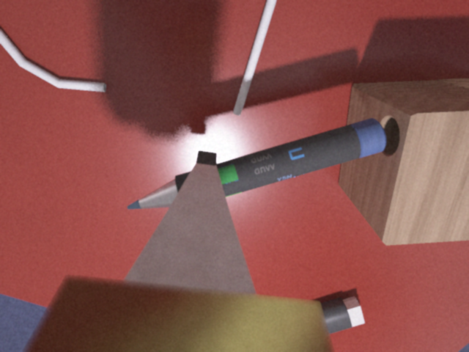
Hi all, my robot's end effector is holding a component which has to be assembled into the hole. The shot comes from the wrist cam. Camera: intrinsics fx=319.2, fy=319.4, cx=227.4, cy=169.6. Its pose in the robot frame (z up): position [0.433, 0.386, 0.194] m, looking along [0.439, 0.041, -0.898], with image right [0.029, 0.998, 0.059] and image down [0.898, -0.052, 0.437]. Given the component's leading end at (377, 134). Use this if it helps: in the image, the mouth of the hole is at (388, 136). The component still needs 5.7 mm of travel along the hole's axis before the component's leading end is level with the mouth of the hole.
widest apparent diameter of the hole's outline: 38 px
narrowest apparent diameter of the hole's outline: 21 px
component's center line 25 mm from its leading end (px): (328, 148)
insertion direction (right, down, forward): [1.00, -0.05, 0.04]
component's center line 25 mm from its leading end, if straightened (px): (327, 136)
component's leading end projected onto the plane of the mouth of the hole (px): (388, 133)
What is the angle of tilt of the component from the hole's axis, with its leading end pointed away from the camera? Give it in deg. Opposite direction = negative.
-1.4
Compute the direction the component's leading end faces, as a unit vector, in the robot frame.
[-0.23, 0.97, -0.06]
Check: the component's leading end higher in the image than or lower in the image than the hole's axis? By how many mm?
1.1 mm higher
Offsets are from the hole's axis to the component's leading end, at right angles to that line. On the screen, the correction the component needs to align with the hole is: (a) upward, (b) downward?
(b) downward
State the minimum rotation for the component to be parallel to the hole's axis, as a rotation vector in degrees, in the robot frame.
[4, 0, -13]
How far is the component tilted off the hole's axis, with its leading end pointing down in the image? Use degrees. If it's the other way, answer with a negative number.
-13.5
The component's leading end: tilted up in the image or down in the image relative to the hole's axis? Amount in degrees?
13.5° up
